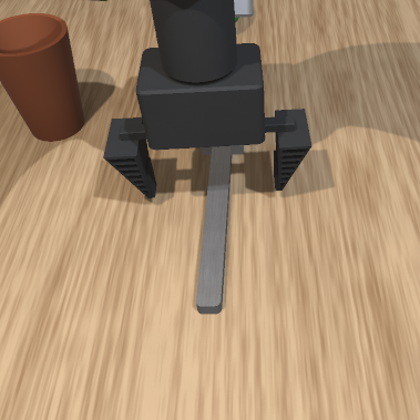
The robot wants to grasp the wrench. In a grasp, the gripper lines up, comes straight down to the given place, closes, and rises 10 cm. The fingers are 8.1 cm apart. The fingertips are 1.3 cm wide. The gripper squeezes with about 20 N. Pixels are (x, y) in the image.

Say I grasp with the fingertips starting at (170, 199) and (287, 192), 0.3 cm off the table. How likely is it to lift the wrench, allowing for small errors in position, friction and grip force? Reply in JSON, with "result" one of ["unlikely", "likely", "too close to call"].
{"result": "likely"}
